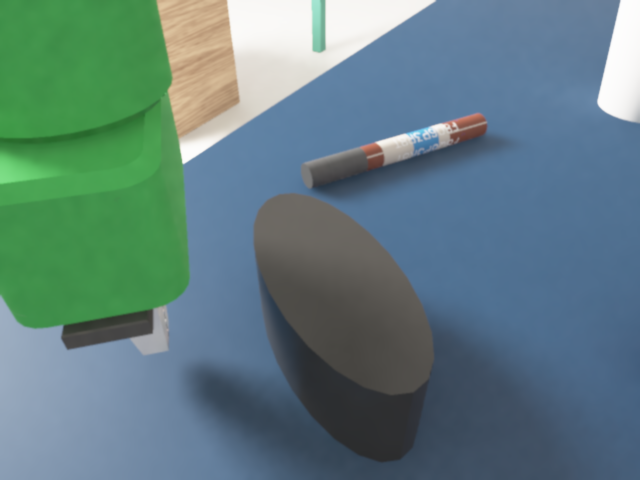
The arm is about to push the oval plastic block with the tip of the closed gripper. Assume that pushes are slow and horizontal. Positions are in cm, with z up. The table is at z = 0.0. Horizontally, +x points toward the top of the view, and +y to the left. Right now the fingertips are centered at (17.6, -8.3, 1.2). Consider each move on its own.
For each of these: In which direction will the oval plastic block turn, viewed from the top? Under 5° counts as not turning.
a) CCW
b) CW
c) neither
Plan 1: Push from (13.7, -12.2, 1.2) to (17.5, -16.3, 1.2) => a
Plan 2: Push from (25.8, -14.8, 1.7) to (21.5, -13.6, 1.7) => a
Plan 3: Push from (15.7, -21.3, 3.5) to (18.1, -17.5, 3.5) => c
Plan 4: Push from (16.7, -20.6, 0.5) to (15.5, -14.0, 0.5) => b
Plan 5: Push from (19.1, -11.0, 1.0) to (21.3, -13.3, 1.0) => b
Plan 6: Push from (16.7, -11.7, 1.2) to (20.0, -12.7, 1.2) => b
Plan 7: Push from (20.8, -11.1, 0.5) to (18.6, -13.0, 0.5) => c
